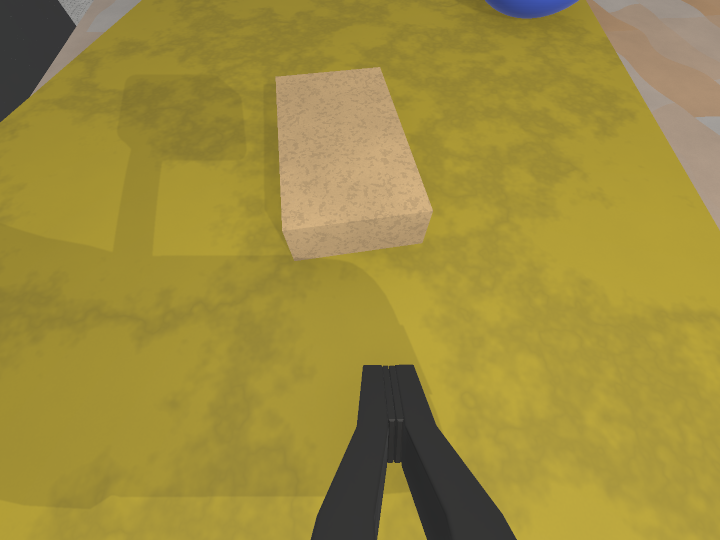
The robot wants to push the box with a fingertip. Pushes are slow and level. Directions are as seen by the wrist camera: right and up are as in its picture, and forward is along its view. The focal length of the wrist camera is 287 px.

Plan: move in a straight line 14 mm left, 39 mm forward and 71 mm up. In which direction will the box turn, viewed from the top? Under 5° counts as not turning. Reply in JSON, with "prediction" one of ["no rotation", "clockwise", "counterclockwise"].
{"prediction": "no rotation"}

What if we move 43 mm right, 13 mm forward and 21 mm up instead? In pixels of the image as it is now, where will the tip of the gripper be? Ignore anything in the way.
(488, 321)
